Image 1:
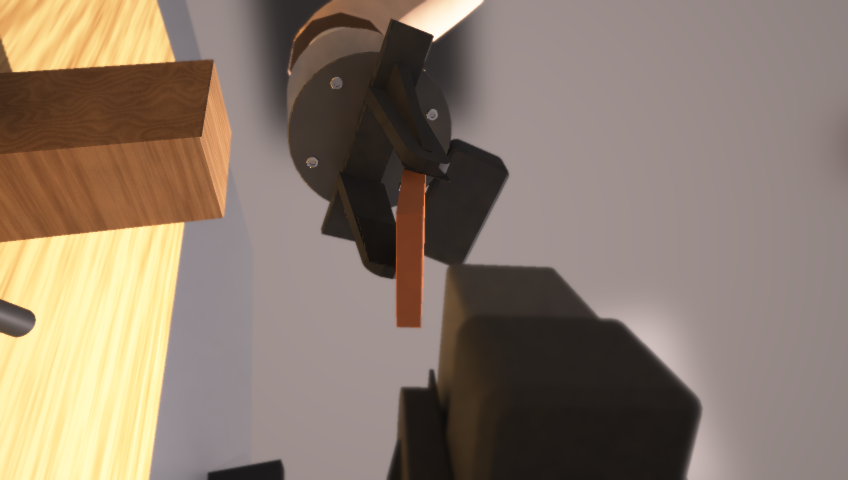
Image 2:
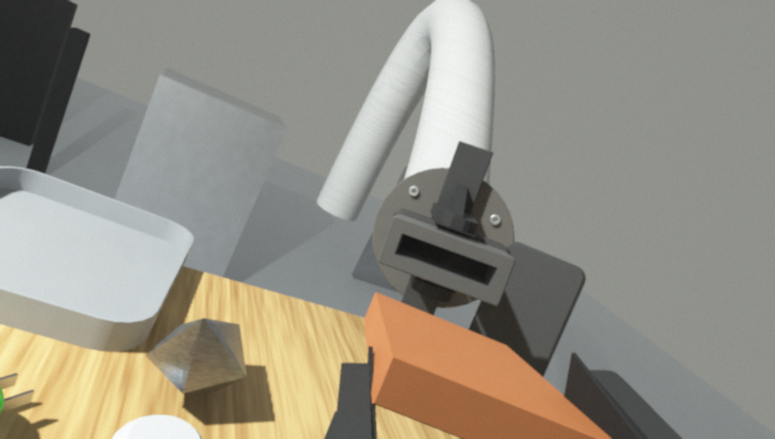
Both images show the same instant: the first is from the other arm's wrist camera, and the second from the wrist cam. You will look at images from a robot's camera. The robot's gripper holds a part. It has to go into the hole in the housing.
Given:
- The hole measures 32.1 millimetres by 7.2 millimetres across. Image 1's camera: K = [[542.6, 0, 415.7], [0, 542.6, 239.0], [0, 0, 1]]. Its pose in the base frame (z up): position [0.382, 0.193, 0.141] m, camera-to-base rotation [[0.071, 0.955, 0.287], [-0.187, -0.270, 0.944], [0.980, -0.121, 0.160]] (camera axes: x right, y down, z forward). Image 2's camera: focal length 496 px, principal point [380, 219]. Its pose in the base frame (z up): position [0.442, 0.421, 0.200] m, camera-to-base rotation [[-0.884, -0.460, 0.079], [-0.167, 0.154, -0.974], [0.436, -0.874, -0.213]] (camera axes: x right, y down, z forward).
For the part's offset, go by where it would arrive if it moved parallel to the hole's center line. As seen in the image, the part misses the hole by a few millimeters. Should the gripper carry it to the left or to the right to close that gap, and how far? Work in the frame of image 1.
To the right, 9.1 mm
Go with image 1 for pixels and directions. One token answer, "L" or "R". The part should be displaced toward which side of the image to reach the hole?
R
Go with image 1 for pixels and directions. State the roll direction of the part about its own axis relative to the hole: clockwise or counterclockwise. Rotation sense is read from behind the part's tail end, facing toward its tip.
Clockwise
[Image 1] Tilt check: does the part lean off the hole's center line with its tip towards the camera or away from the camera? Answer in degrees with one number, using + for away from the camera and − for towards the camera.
6
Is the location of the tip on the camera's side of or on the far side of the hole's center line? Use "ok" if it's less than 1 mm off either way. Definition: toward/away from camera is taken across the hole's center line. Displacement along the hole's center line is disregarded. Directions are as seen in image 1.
Camera's side
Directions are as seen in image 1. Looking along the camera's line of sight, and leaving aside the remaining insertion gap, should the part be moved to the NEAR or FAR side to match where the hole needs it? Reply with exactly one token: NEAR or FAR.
FAR
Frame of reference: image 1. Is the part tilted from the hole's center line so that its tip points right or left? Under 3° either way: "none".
Left
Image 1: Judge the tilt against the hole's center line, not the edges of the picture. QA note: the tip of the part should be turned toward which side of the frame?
Right
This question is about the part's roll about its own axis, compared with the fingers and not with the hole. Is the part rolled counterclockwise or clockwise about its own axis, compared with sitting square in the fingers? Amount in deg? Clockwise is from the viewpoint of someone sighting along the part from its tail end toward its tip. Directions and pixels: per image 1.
Clockwise, 20°
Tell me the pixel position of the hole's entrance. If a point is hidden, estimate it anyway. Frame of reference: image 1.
[488, 389]
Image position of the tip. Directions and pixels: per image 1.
[409, 273]
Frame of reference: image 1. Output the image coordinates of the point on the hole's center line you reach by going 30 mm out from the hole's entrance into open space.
[460, 310]
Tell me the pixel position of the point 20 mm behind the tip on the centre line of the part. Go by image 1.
[412, 240]
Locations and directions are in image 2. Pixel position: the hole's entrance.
[445, 260]
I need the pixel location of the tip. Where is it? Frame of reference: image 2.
[435, 332]
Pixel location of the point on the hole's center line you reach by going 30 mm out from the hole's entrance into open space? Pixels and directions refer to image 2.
[447, 275]
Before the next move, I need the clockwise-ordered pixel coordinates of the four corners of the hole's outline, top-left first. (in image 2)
[402, 233], [497, 267], [489, 288], [394, 253]
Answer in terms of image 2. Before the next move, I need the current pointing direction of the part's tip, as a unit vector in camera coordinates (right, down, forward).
[-0.05, -0.01, 1.00]
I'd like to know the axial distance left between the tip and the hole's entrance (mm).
50.7 mm
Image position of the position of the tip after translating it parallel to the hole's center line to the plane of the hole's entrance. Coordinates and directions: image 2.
[436, 289]
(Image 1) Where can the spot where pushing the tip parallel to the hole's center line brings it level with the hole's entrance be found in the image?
[427, 386]
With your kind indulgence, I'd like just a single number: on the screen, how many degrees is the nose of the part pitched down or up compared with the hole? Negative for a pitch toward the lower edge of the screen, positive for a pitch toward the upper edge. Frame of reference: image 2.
-2°
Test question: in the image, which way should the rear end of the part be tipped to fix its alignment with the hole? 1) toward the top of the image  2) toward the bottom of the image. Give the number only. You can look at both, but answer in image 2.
2
